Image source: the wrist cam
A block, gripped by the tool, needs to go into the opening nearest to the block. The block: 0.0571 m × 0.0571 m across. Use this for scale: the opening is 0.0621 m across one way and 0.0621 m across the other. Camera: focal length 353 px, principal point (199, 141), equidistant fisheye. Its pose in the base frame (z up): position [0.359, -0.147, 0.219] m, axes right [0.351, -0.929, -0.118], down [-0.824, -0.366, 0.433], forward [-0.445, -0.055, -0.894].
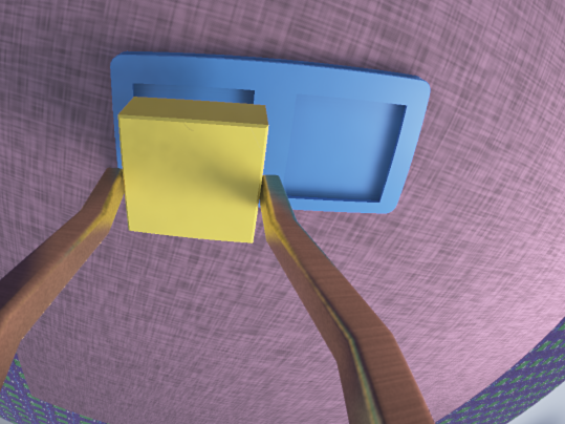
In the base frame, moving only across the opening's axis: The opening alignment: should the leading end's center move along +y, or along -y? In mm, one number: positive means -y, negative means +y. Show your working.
Move right ≈ -5.0 mm, along [0.11, -0.99, 0.00]
Move to the far side ≈ 5.7 mm, along [-0.99, -0.11, 0.00]
y: -5.0 × -0.99 + 5.7 × -0.11 = 4.3 mm
Final answer: -4.3

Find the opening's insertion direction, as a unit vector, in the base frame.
[0.00, 0.00, -1.00]

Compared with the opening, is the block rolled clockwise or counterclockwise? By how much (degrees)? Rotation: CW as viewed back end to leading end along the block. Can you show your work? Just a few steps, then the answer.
Across its leading end, its midline runs from (139, 153) to (256, 162)
Matched to the opening, that would run from (139, 153) to (256, 162)
So it's rolled about 0°
Final answer: 0°

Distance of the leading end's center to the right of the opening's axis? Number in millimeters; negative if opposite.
5.0

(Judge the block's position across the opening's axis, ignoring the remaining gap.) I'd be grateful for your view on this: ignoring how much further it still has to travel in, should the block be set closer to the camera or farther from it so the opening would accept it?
farther

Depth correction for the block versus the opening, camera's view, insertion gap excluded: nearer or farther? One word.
farther

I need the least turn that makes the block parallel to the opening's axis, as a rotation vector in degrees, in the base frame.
[0, 0, 0]

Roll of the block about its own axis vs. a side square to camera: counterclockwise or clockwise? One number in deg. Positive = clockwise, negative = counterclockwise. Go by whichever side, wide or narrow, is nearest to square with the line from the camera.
-12

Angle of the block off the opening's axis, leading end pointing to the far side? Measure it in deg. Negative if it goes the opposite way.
0

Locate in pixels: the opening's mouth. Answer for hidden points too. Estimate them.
(191, 142)

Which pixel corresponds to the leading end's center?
(197, 158)

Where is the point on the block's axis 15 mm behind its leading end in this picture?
(192, 174)

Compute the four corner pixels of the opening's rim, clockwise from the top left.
(132, 83), (254, 90), (244, 195), (138, 185)

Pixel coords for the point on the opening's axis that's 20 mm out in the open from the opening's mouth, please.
(185, 160)

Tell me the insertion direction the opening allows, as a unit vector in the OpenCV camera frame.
[0.12, -0.43, 0.89]

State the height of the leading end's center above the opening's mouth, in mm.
25.2

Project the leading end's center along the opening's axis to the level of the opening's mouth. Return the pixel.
(203, 135)

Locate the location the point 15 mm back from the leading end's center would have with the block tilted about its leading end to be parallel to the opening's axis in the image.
(192, 175)

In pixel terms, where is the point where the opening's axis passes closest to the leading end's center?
(184, 165)

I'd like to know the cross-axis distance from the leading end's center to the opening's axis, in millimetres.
7.5
